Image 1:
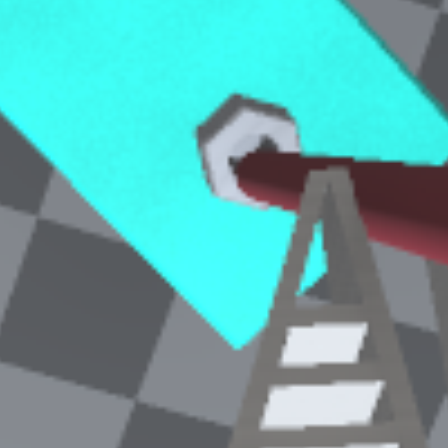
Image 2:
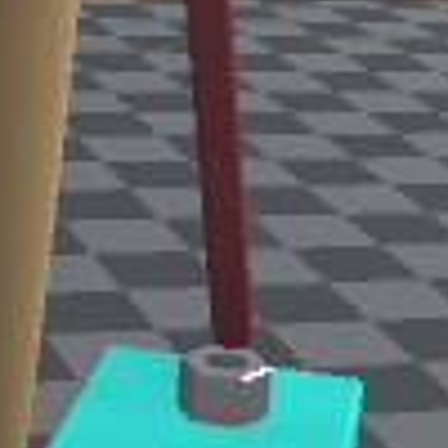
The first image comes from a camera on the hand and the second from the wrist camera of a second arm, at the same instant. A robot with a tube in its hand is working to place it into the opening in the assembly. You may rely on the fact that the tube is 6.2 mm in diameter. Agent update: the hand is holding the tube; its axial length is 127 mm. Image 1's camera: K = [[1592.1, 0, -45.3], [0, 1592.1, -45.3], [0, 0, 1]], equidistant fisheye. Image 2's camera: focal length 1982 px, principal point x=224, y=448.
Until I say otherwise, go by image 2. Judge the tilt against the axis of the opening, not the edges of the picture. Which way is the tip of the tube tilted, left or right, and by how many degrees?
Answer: Right, 9 degrees
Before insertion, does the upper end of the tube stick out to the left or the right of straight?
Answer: left
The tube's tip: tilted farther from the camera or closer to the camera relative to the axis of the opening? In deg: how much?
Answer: farther, 11°
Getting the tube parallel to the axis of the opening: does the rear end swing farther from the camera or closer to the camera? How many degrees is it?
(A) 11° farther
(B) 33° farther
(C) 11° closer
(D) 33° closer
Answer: A
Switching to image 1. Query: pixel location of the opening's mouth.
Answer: x=255, y=159
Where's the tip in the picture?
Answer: x=260, y=175
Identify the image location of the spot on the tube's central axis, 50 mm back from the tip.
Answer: x=330, y=190
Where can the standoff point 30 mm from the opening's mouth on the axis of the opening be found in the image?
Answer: x=302, y=229
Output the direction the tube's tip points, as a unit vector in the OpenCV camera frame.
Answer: [0.06, 0.11, 0.99]
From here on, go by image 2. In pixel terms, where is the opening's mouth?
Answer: x=226, y=361
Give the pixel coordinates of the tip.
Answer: x=233, y=338
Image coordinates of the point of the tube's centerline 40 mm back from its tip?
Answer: x=214, y=88
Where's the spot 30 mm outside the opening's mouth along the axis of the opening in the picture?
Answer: x=244, y=166
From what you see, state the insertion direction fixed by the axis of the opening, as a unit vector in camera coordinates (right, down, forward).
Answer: [-0.09, 0.91, 0.40]
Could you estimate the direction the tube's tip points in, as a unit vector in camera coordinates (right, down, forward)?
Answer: [0.07, 0.83, 0.56]
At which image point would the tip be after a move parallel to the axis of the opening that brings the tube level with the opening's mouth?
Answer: x=231, y=360
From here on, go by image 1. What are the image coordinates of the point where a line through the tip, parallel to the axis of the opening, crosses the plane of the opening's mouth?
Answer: x=255, y=167
